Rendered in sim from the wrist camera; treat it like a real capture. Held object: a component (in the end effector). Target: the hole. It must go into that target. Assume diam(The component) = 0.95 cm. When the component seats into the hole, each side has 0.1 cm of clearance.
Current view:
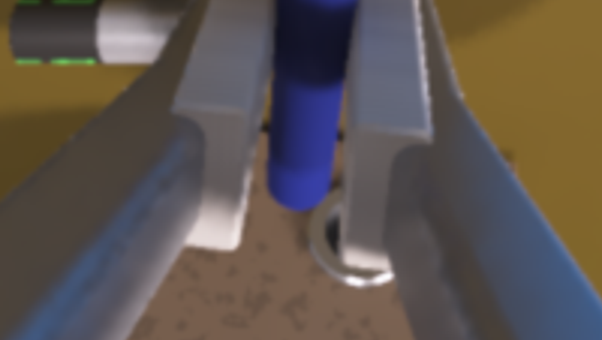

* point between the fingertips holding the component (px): (315, 17)
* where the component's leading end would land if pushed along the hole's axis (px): (292, 242)
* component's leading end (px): (298, 178)
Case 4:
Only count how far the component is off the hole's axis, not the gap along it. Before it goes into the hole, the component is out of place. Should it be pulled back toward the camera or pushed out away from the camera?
Pushed out
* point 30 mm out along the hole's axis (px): (378, 120)
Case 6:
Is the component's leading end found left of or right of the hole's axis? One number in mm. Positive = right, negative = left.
-10.4
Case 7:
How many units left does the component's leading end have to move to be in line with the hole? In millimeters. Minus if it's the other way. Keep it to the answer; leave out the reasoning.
-10.4
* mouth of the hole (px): (359, 231)
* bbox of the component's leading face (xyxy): [266, 148, 330, 210]
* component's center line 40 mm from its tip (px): (313, 30)
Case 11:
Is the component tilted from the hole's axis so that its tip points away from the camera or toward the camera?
away
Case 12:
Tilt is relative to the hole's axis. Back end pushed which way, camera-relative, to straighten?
Away from the camera.
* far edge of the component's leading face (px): (302, 149)
